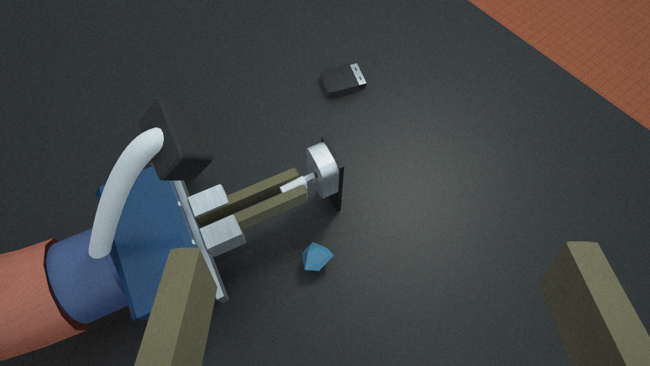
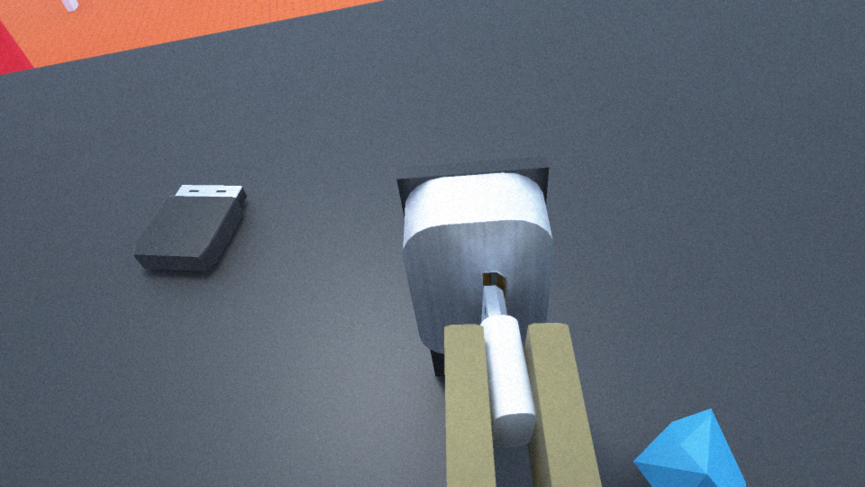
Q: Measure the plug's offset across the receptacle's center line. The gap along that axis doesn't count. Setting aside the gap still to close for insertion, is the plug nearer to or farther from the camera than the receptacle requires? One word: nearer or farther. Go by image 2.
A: farther
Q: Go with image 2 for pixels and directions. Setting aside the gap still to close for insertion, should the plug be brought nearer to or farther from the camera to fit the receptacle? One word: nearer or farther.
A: nearer
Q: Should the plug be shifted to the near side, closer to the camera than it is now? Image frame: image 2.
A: Yes
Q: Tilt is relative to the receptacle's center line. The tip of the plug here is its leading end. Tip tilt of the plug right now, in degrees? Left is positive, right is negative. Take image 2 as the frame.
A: +3°
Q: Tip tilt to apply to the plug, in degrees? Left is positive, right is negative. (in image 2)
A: -3°
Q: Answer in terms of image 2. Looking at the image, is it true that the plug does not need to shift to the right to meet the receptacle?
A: No
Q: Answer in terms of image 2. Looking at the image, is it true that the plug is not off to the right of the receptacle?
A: Yes
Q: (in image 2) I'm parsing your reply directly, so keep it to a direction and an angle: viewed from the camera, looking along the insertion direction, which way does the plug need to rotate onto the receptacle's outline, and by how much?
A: counterclockwise 4°
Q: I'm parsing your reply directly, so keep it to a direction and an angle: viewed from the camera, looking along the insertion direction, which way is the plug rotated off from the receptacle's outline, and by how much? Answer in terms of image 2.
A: clockwise 4°
